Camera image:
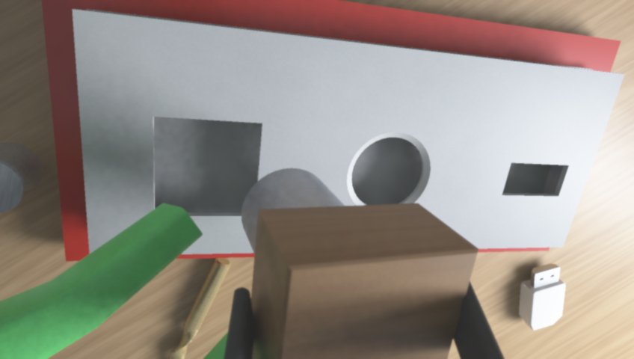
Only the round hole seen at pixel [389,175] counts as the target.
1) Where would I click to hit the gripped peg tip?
(286, 211)
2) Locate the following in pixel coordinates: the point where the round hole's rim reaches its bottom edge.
(387, 210)
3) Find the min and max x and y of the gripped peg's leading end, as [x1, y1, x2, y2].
[241, 168, 329, 251]
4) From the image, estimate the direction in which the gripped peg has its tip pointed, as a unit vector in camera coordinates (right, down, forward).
[-0.34, -0.37, 0.87]
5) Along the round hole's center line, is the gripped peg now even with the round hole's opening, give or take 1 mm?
no
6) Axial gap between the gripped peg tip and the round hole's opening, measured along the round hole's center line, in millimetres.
18 mm
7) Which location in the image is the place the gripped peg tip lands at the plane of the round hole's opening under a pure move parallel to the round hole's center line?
(277, 187)
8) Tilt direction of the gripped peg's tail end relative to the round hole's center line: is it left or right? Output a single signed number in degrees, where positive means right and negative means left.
+6
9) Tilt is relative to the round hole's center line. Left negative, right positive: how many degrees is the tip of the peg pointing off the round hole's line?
-6°
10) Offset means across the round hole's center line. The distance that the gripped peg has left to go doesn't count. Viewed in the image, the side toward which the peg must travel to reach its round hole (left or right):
Right
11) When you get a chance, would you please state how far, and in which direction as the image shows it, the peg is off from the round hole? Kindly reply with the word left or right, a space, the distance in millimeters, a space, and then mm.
left 39 mm
